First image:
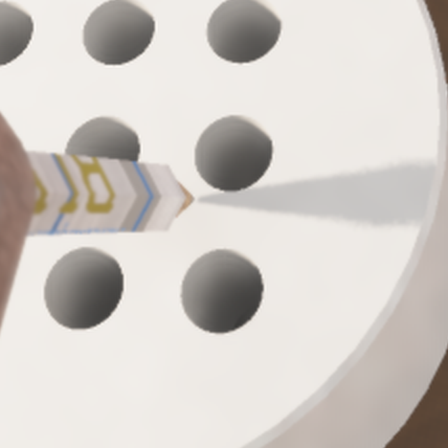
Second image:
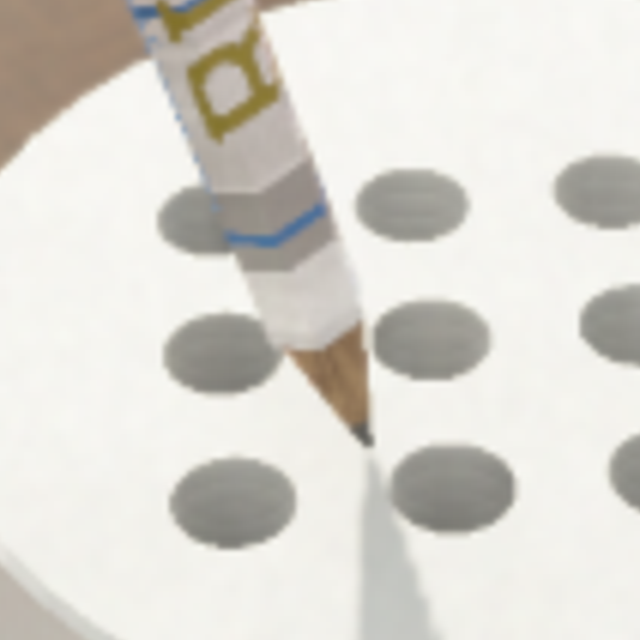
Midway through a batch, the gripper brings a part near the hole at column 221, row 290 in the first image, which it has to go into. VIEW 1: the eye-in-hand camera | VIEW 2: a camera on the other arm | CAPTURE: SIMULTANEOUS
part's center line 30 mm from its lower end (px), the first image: (95, 196)
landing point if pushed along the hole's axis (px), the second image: (368, 450)
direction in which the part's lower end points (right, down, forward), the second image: [0.35, 0.61, 0.71]
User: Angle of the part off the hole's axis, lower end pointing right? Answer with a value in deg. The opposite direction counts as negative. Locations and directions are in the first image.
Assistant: 6.3
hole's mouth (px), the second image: (233, 502)
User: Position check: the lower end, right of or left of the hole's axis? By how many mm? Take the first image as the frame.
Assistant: left, 4.3 mm
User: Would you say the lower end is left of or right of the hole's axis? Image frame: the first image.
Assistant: left
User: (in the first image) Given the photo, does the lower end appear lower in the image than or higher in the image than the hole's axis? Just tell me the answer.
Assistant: higher
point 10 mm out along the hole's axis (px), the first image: (203, 270)
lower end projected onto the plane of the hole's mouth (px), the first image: (192, 200)
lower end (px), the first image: (191, 199)
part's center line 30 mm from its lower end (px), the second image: (252, 153)
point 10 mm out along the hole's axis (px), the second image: (228, 413)
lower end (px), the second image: (368, 445)
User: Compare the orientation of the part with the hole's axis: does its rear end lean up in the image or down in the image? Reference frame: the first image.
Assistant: down
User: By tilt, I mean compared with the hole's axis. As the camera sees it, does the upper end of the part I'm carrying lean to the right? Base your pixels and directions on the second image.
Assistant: No
